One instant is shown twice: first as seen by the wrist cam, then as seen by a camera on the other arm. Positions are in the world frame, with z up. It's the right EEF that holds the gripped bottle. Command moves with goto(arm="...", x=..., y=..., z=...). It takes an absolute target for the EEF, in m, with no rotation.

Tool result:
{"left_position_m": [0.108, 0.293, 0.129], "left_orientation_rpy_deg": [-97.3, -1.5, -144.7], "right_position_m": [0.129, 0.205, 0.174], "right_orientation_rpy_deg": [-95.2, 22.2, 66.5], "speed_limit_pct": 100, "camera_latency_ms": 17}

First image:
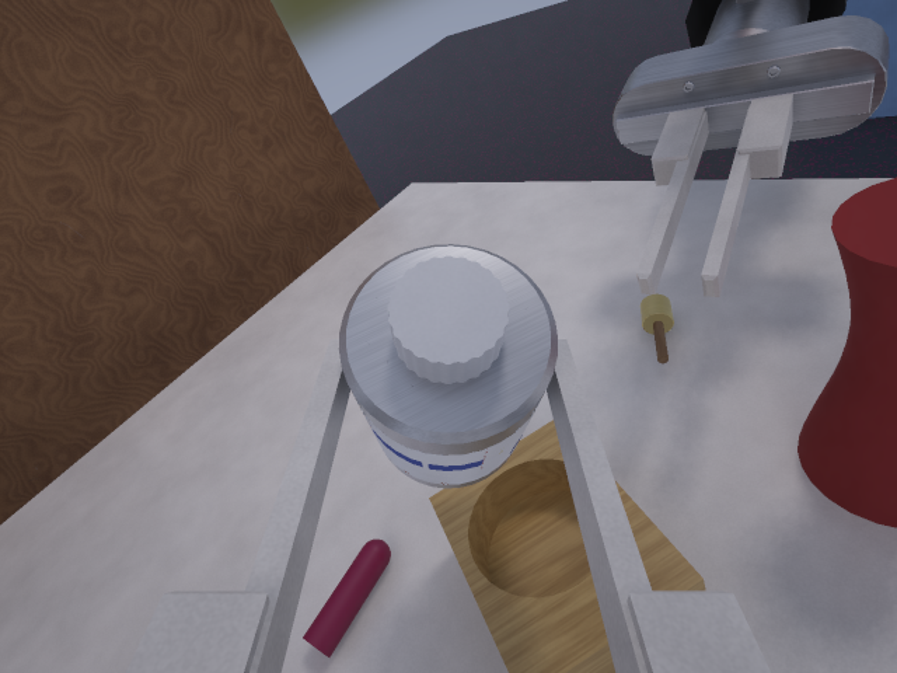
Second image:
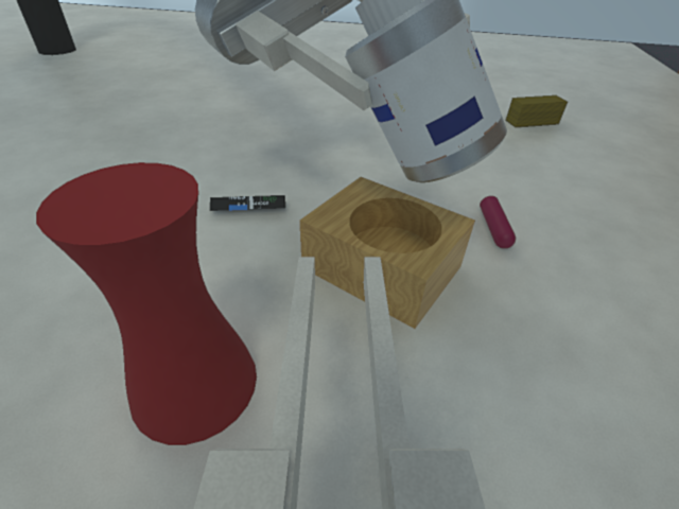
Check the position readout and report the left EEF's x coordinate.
0.108 m
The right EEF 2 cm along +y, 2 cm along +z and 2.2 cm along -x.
goto(arm="right", x=0.107, y=0.225, z=0.194)
